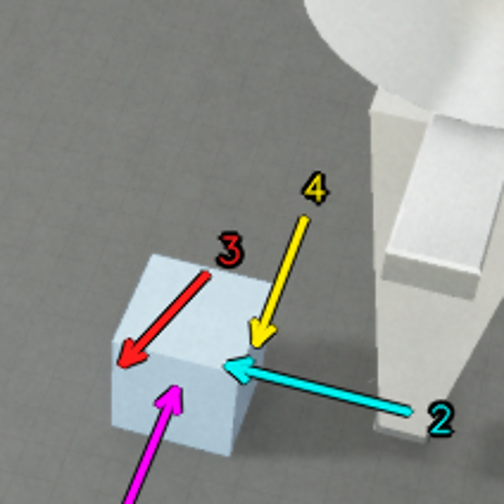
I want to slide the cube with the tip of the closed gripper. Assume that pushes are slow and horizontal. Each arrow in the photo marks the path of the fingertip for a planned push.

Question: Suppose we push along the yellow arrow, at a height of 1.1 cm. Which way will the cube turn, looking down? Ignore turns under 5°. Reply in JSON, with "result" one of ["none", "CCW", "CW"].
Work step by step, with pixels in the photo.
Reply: The push goes from (304, 219) to (256, 343).
In the photo, it goes mostly down.
The center of mass is at (191, 355). Projected to the push's height, it's at (190, 363).
The push's line passes right of the center of mass.
Pushing down, right of the center of mass, turns it clockwise.
Answer: {"result": "CW"}
